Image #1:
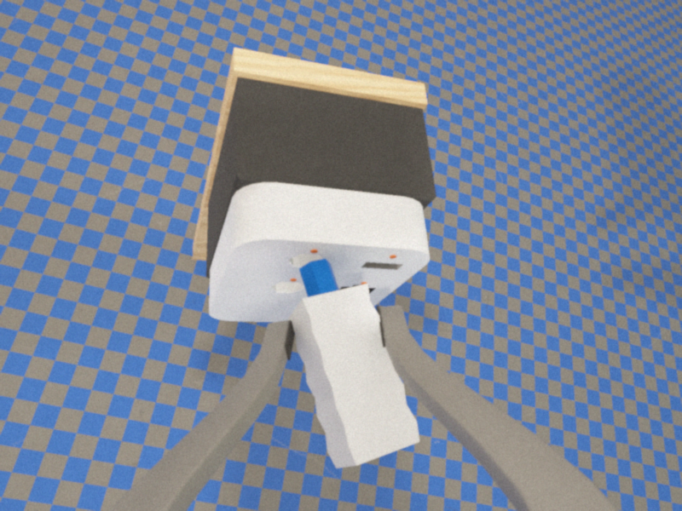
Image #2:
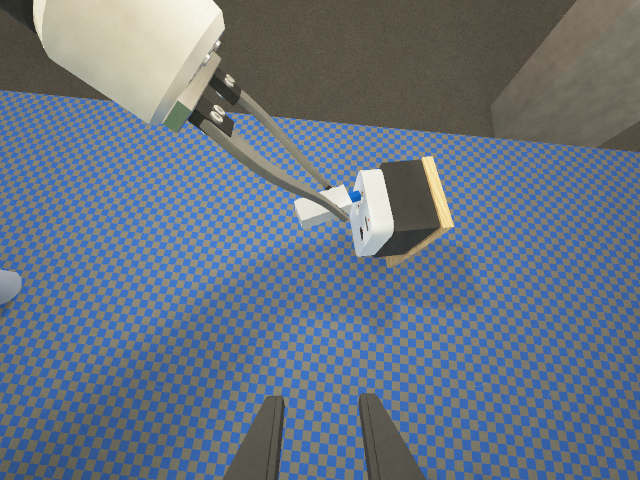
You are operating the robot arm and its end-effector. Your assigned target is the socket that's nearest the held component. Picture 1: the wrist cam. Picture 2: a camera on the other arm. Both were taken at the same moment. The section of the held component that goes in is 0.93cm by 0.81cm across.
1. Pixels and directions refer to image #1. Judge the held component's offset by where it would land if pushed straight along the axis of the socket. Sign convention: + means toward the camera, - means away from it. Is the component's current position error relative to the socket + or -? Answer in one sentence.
The error is +.

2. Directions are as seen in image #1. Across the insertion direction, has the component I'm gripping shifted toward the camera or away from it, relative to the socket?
It has shifted toward the camera.

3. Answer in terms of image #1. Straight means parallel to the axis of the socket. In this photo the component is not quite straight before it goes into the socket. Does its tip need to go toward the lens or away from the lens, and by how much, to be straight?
Away from the lens, 3.7°

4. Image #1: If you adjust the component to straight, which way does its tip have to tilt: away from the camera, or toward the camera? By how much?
Away from the camera, 3.7 degrees

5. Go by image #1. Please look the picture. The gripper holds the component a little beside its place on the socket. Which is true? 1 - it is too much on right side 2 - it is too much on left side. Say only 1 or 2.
1

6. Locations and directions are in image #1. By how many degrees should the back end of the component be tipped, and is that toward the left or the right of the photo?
14.4°, toward the left.

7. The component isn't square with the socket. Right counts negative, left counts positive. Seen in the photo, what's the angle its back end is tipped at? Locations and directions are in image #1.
-14.4°
